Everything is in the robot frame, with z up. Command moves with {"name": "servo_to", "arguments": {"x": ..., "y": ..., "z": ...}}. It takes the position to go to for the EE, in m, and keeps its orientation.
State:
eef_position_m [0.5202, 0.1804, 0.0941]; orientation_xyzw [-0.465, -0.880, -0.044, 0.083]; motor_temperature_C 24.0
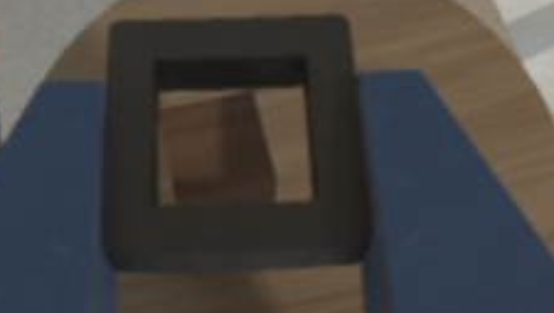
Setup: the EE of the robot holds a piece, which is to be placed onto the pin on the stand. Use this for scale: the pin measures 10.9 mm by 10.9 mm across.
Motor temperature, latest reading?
24.0 C
